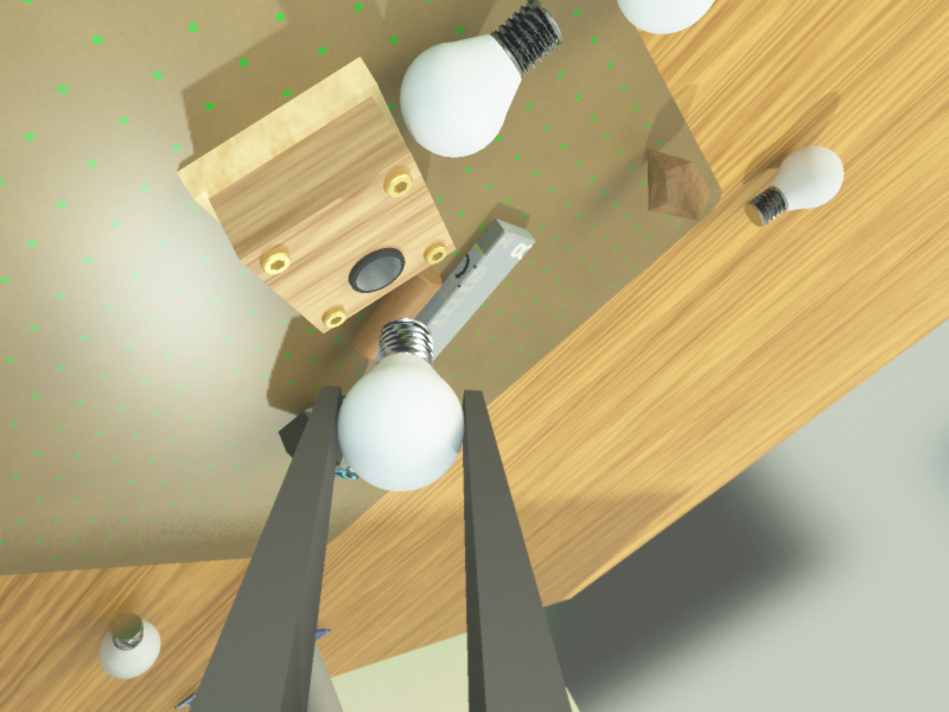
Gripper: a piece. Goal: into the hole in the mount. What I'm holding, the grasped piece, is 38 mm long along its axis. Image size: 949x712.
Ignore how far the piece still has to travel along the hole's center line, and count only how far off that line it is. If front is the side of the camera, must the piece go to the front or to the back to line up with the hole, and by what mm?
To the back, 12 mm.
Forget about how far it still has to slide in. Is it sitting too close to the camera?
Yes
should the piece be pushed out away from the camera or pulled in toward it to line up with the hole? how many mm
pushed out away from the camera, 12 mm
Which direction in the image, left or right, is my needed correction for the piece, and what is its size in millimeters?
Right, 2 mm
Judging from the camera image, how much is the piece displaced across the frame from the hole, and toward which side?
2 mm toward the left
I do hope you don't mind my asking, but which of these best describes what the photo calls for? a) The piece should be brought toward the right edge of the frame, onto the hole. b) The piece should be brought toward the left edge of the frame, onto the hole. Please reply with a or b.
a
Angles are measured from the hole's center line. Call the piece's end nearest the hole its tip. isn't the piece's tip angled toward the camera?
no
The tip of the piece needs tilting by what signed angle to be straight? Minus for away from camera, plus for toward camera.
+29°
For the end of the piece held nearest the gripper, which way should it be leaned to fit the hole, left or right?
right
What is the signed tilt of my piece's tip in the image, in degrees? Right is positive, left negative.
21°
